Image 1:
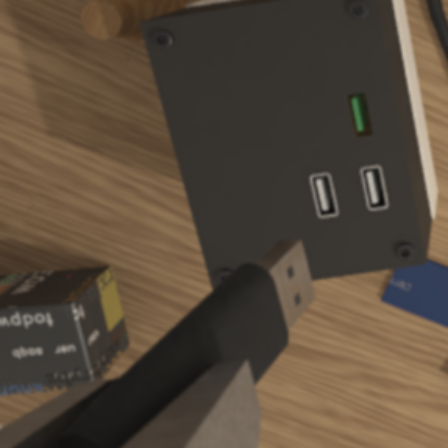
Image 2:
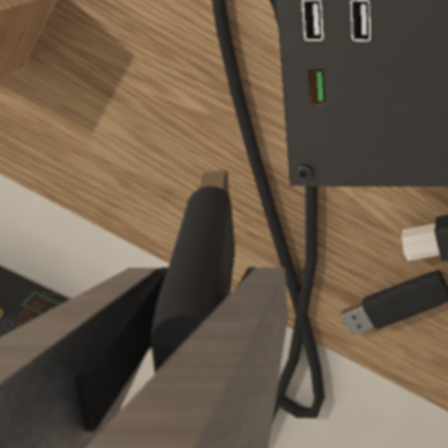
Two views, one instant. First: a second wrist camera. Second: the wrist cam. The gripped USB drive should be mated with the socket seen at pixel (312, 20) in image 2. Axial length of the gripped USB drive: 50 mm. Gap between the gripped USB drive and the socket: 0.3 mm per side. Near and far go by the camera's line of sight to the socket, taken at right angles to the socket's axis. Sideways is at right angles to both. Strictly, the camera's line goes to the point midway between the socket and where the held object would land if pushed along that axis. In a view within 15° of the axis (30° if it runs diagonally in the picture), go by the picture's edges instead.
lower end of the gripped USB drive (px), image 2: [217, 198]
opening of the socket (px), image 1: [374, 188]
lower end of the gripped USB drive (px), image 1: [298, 268]
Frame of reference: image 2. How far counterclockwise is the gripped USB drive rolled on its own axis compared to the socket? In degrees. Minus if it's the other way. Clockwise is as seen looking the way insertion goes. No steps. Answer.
0
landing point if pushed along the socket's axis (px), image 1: [363, 136]
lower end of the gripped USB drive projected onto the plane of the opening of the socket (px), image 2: [316, 68]
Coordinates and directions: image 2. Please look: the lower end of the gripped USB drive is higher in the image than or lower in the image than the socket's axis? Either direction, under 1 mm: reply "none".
lower
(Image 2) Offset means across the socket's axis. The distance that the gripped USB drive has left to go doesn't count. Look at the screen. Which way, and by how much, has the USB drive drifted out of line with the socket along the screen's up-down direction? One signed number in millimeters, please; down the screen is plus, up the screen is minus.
+16.2 mm
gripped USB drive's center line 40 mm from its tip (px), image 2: [193, 321]
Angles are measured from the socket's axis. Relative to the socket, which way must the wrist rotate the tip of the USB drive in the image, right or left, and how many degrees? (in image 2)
Right, 16 degrees
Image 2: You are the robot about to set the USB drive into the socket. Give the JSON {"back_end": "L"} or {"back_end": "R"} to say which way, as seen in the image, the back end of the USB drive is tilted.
{"back_end": "R"}
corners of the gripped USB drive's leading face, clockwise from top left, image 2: [203, 172], [227, 169], [232, 224], [208, 227]
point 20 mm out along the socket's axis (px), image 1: [365, 214]
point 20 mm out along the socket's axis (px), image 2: [295, 36]
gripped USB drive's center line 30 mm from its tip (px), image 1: [197, 378]
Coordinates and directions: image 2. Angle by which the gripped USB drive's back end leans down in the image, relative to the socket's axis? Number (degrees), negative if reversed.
-2
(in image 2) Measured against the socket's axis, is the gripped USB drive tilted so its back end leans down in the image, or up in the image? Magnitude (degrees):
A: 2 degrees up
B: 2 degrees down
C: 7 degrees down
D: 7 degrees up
A
